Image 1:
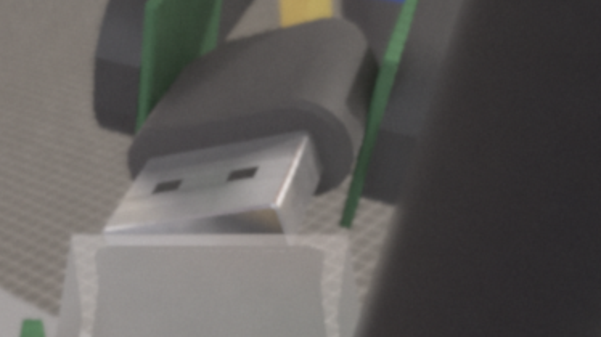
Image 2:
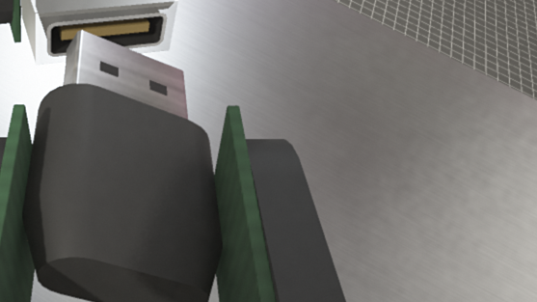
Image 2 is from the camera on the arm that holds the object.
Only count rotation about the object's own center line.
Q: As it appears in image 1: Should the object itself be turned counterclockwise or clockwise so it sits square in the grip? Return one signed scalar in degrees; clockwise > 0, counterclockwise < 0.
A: 28
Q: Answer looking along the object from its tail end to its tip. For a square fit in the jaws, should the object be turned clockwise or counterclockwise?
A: Counterclockwise
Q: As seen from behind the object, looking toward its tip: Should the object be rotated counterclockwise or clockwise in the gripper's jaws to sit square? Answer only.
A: Counterclockwise
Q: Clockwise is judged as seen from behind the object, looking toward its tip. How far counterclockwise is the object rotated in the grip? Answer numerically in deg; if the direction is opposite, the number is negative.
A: -28
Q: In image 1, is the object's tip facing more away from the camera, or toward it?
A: Toward
